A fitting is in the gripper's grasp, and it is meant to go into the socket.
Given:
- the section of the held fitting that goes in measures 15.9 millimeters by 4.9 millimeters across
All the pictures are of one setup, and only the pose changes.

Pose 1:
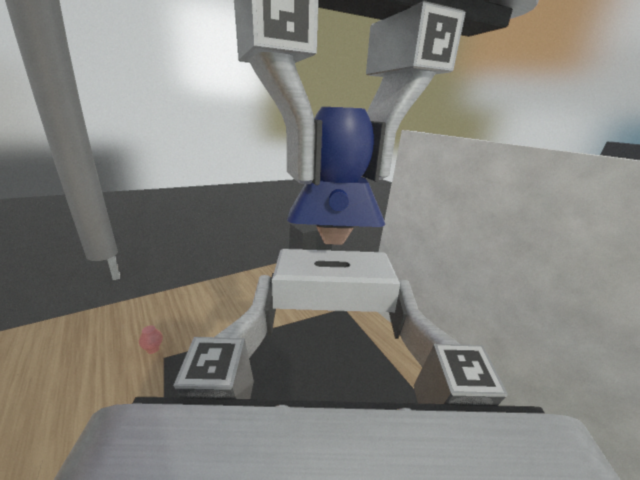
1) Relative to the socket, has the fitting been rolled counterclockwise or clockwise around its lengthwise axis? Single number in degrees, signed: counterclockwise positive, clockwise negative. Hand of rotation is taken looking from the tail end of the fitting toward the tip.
0
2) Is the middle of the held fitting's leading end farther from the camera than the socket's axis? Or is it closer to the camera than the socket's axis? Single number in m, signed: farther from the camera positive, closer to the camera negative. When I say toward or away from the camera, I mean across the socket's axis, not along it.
0.000
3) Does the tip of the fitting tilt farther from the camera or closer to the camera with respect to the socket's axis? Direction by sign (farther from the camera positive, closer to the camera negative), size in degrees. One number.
0
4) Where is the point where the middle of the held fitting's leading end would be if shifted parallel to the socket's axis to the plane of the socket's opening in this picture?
(332, 264)

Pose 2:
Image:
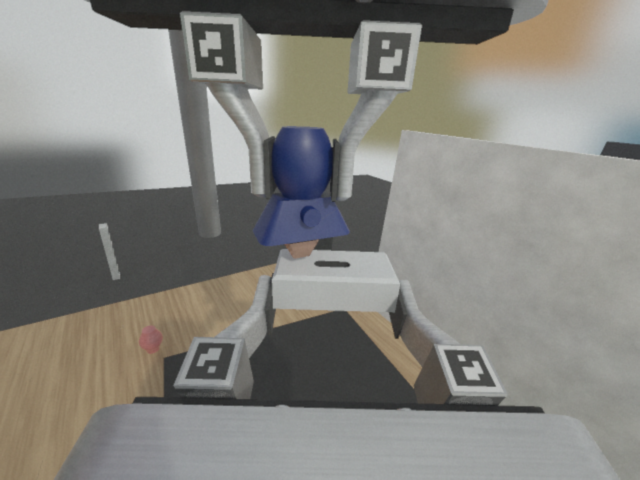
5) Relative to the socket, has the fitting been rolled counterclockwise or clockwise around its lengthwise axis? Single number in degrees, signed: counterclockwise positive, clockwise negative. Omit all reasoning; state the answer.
24
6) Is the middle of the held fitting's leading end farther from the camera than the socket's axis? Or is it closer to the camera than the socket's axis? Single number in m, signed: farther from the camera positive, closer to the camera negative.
0.000
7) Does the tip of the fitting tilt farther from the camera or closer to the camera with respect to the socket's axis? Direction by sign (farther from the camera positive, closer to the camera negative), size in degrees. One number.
0
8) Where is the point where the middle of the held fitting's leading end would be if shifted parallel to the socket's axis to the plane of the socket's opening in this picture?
(301, 263)

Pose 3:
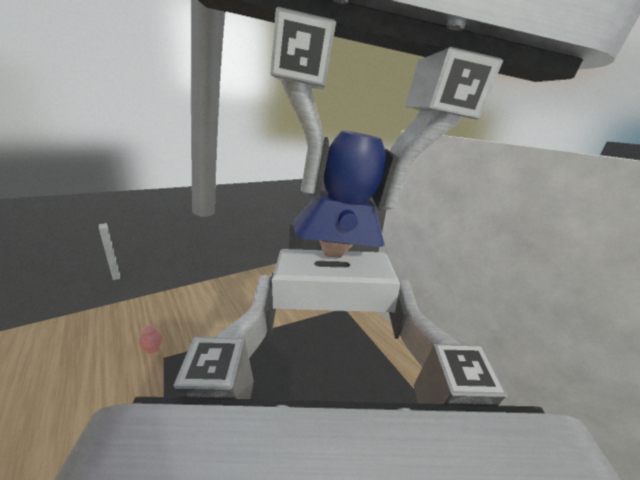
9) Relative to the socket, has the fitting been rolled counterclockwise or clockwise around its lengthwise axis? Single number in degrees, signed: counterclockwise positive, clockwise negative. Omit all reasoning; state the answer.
7
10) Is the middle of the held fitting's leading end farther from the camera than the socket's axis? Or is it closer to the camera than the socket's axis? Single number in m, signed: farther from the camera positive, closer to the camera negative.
0.003
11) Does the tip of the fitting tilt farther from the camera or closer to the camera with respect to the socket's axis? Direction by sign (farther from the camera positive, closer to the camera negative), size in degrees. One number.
1
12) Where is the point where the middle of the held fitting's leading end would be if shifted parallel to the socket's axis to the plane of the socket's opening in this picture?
(332, 260)
